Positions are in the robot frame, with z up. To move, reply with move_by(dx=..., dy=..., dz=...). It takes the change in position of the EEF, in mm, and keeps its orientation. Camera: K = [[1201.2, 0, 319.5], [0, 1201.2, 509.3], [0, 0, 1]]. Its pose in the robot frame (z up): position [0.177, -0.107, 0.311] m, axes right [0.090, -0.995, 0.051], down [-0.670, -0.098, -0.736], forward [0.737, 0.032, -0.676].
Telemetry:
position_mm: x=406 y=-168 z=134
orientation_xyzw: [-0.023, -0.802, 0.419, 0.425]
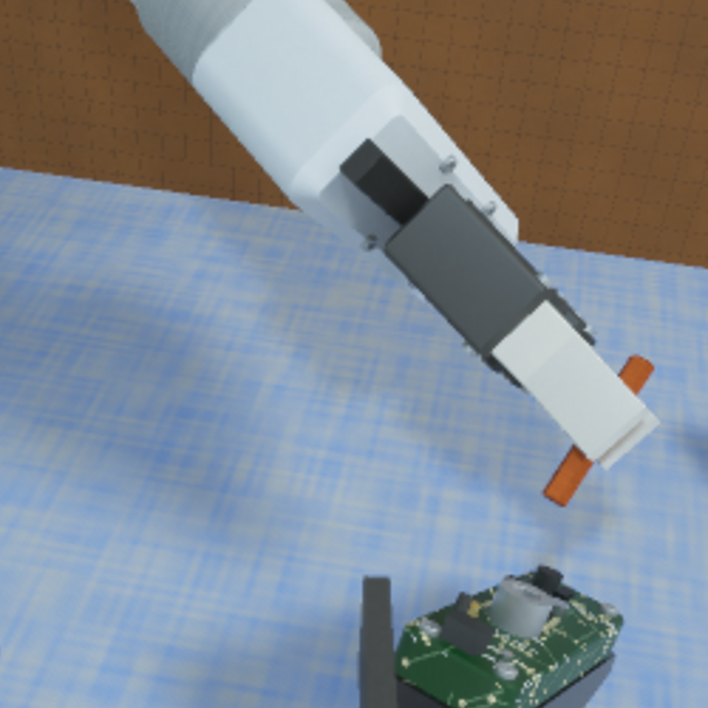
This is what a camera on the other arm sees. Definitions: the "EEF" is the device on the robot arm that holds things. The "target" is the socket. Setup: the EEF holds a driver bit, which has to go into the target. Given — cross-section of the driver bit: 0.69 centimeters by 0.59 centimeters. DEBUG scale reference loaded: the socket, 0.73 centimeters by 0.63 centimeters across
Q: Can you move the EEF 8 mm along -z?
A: move_by(dx=0, dy=0, dz=-8)
